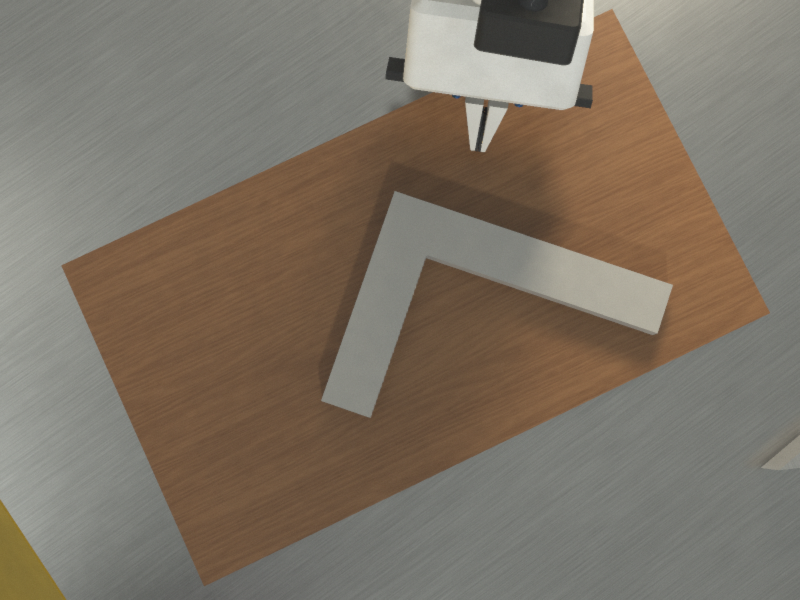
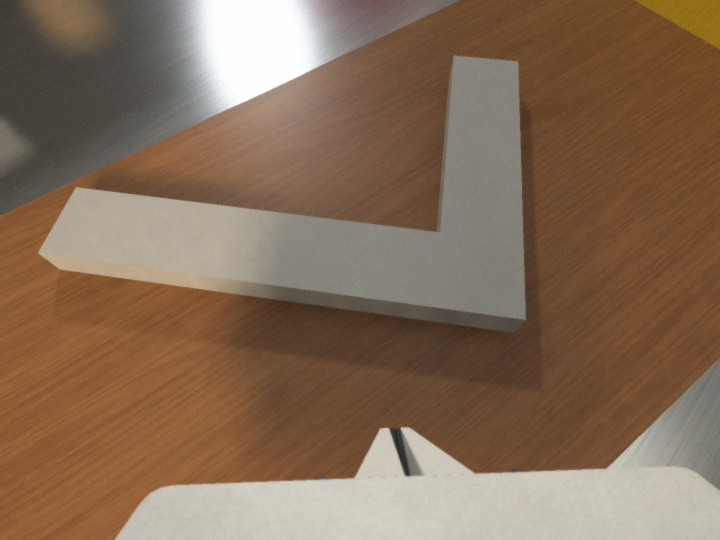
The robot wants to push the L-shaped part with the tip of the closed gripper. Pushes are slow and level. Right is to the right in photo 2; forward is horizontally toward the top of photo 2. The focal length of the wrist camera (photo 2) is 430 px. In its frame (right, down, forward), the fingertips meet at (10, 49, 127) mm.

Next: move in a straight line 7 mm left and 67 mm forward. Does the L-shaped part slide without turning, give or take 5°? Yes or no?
Yes
